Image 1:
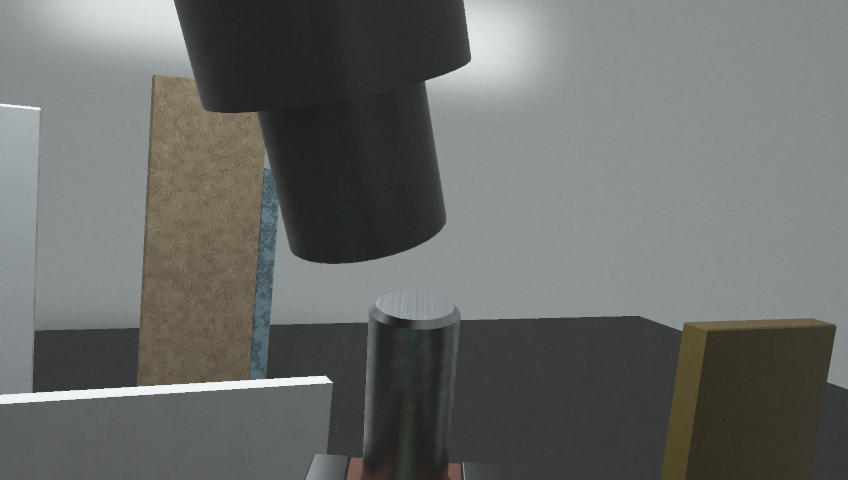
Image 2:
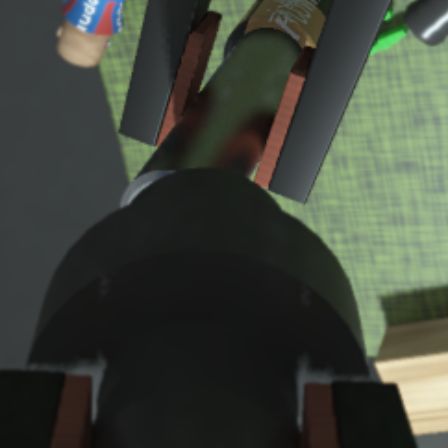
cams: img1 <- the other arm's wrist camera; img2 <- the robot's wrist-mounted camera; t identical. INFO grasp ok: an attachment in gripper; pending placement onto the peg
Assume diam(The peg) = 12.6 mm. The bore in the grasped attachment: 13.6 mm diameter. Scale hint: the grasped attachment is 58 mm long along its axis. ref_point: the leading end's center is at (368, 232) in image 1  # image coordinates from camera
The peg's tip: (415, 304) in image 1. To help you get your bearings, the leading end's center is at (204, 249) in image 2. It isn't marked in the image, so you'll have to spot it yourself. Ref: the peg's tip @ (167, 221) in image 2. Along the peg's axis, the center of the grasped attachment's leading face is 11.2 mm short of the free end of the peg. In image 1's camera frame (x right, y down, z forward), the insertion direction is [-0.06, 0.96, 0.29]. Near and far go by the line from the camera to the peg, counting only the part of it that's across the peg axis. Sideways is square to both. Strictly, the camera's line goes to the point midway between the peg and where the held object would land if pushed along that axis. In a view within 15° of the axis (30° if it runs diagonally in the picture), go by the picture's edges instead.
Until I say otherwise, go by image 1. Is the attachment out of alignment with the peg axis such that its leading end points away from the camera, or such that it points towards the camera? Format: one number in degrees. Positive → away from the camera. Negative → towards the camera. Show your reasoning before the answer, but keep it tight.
If it were straight, the attachment would be seen about 74° from end-on
It's seen about 71° from end-on
Its tail end leans 74 - 71 = 3° towards the camera, so its leading end points away from the camera
Final answer: 3
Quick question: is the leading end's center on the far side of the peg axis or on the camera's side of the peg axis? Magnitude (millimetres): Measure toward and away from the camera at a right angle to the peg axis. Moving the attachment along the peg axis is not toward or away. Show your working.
Image 1: leading end at (368, 232), peg at (415, 304)
Image 2: leading end at (204, 249), peg at (167, 221)
Let g be the gap along the axis, d the offset away from image 1's camera, and s the offset to the right in image 1
s ≈ -6.5 mm
In image 1 it looks 8.7 mm out along the axis: 0.93 g + 0.37 d + 0.01 s = 8.7
In image 2 it looks 0.4 mm out along the axis: 0.49 g + 0.84 d + 0.23 s = 0.4
Solving: g = 11.1 mm, d = -4.2 mm
Final answer: Camera's side, 4.2 mm
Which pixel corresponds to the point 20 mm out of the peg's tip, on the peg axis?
(423, 159)
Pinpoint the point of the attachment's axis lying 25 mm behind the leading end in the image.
(327, 28)
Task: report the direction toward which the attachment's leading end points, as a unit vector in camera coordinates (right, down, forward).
[0.16, 0.92, 0.35]
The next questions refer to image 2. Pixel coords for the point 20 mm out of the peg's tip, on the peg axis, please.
(116, 299)
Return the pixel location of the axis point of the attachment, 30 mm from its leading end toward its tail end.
(197, 398)
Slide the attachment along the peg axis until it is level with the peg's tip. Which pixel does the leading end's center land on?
(227, 208)
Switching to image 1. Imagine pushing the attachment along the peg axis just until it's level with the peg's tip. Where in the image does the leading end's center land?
(365, 314)
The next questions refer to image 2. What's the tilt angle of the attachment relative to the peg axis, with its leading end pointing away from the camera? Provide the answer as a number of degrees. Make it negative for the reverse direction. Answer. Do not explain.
7
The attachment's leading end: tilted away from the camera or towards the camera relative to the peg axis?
Away
